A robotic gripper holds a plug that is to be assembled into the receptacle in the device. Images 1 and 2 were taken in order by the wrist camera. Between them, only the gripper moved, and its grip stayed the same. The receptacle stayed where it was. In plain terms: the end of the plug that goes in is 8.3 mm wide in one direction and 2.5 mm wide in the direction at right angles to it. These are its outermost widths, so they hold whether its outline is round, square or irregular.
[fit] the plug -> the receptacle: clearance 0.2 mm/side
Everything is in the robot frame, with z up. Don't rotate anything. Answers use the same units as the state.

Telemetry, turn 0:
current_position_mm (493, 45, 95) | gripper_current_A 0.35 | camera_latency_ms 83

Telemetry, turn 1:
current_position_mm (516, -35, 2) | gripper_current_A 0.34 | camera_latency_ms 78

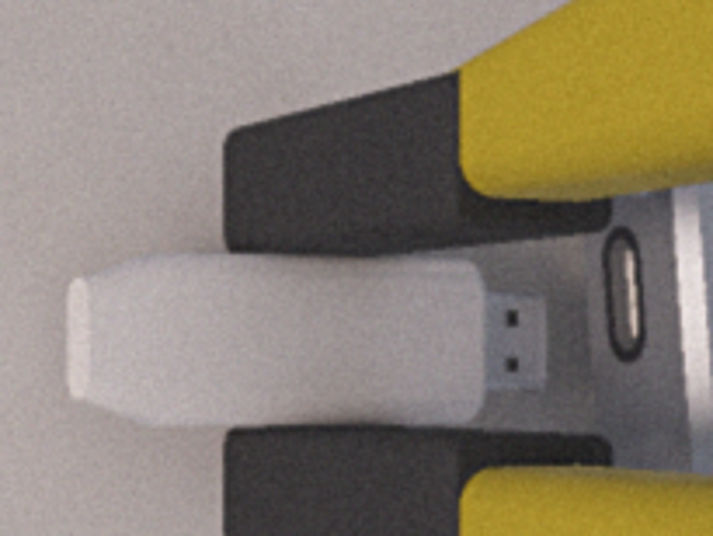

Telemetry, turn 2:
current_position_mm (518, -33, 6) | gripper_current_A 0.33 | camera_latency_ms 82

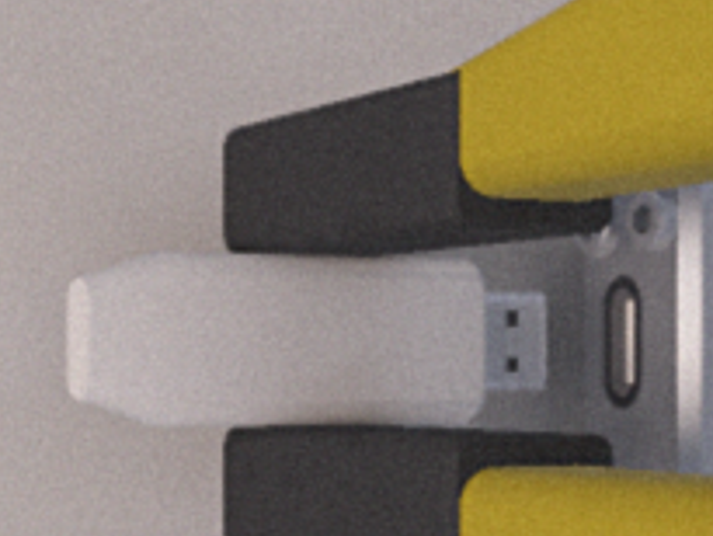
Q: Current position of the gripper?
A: (518, -33, 6)

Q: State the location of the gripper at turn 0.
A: (493, 45, 95)

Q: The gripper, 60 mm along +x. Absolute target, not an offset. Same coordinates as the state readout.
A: (578, -33, 6)
